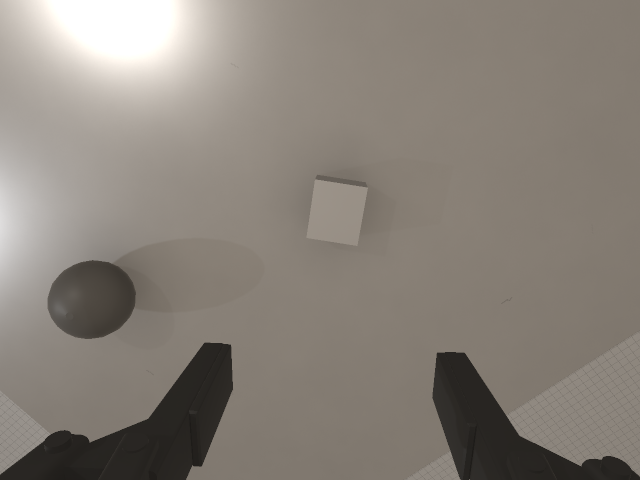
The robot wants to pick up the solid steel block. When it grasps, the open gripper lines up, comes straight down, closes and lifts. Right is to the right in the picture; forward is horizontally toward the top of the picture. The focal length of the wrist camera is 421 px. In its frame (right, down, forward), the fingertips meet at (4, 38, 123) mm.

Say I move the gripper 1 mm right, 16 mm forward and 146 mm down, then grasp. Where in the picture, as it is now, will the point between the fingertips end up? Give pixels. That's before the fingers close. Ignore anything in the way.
(337, 214)

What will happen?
The fingers miss it, and close on air.
